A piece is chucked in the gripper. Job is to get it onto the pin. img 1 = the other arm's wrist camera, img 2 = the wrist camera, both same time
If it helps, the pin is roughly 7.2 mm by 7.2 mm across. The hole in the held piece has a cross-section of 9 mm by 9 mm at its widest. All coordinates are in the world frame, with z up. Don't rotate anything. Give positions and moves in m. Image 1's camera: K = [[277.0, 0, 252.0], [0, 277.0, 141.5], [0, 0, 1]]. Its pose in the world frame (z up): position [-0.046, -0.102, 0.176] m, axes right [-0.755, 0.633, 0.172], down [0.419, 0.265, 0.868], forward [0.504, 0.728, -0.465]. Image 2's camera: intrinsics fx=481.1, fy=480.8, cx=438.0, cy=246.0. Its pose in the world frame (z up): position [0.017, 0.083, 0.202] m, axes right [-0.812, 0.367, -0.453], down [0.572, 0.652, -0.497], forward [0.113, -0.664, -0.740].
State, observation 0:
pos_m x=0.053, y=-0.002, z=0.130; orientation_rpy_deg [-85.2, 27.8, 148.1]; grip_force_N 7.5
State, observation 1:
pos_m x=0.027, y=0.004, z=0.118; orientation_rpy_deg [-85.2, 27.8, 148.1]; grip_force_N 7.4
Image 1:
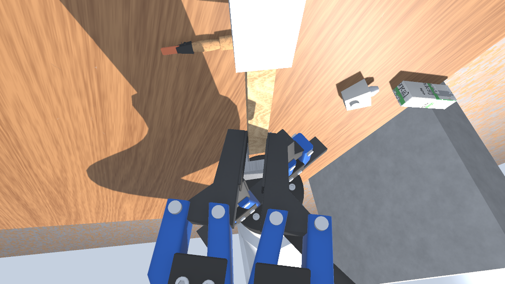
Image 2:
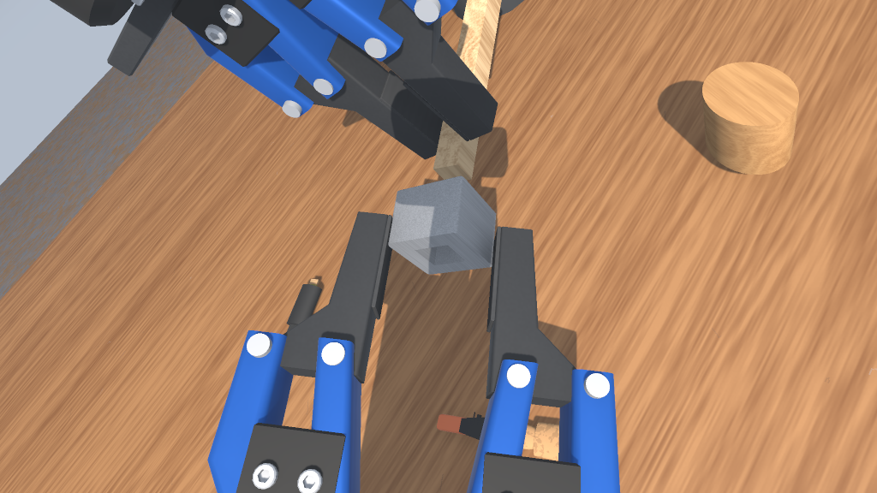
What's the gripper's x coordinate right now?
0.027
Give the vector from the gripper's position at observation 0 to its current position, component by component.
x=-0.026, y=0.006, z=-0.012
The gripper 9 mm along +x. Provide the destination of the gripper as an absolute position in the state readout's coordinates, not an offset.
x=0.036, y=0.004, z=0.118
